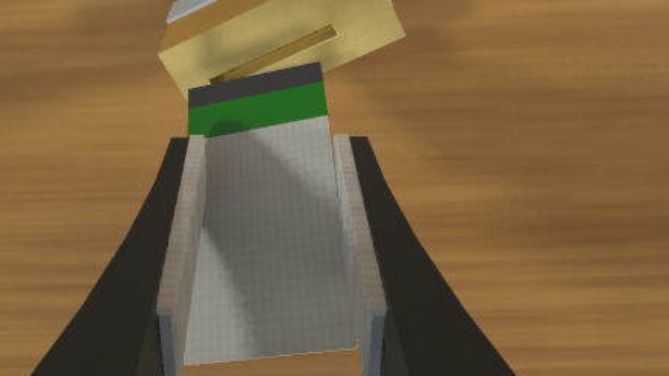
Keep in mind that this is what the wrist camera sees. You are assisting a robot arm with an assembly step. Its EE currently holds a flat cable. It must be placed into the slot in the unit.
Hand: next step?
Swing the flat cable's back end 3° to the left and 31° nearer to the camera, pivoting on its tip. Twist it 8° anticlockwise, as seen from its back end. Shift the flat cable 3.2 mm to the right. Then slide it straight in.
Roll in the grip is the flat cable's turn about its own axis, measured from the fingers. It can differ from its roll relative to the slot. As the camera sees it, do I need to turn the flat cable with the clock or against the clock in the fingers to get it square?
with
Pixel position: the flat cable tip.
[253, 76]
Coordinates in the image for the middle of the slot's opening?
[271, 58]
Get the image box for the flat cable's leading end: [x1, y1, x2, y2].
[188, 61, 321, 91]
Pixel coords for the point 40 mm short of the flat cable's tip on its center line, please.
[267, 335]
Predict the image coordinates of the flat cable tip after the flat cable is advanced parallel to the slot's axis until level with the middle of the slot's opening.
[254, 59]
